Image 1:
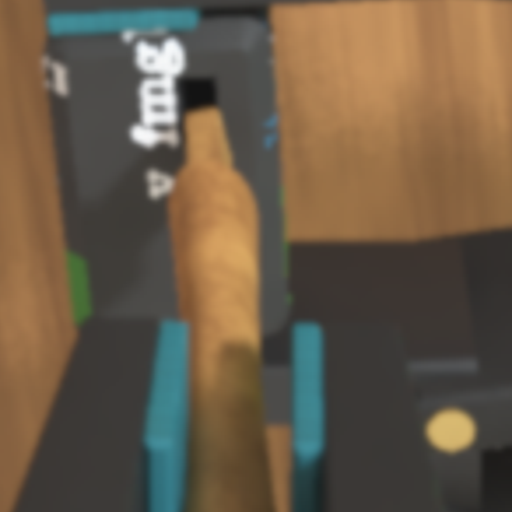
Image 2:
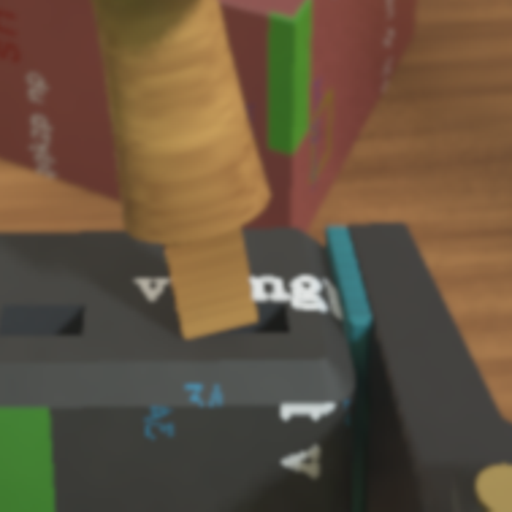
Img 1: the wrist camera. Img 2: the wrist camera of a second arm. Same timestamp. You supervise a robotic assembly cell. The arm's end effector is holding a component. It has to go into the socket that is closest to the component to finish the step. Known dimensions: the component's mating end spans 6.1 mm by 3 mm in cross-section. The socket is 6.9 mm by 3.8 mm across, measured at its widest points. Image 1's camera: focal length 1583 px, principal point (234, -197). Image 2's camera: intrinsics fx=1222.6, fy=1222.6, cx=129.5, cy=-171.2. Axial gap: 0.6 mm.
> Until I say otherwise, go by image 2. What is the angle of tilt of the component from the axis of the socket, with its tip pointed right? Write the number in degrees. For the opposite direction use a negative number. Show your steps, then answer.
Tip at (217, 318)
20 mm back along its center line: (176, 109)
If it were straight, that would be at (215, 99)
The difference has a component of 38.8 px left
At about 13.07 px/mm, that's 38.8 / 13.07 = 3.0 mm
Its back end leans asin(3.0 / 20) = 9° that way, so its tip points right
Final answer: 9
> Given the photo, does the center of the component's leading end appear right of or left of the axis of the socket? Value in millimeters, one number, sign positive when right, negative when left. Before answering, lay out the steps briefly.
Tip at (217, 318), socket at (245, 317)
Gap along the axis ≈ 0.6 mm
Pushed straight in, it lands at (217, 325)
Its miss has a component of 27.9 px left
Scale that way ≈ 12.23 px/mm
Offset = 27.9 / 12.23 = 2.3 mm
Final answer: -2.3
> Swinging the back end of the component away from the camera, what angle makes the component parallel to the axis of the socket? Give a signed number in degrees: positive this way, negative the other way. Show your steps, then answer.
If it were straight, the component would be seen about 52° from end-on
It's seen about 49° from end-on
Its back end leans 52 - 49 = 3° closer to the camera, so its tip points farther from the camera
Final answer: 3
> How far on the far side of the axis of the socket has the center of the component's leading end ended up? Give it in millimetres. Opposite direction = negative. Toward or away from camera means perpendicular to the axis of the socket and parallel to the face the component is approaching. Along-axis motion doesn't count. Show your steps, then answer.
Image 2: tip at (217, 318), socket at (245, 317)
Image 1: tip at (208, 135), socket at (198, 110)
Let g be the gap along the axis, d the offset away from image 2's camera, and s the offset to the right in image 2
s ≈ -2.3 mm
In image 2 it looks -0.1 mm out along the axis: 0.78 g + 0.62 d + 0.01 s = -0.1
In image 1 it looks 1.2 mm across the axis (right is positive): -1.0 d - 0.08 s = 1.2
Solving: g = 0.7 mm, d = -1.0 mm
Final answer: -1.0
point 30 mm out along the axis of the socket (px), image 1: (184, 301)
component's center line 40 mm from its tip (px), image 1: (229, 484)
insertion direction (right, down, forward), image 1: [0.01, -0.30, 0.95]
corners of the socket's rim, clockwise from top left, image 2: (202, 302), (285, 301), (290, 333), (204, 334)
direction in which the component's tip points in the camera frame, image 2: [0.18, 0.93, 0.33]
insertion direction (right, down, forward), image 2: [0.03, 0.96, 0.29]
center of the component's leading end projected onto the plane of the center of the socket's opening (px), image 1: (208, 131)
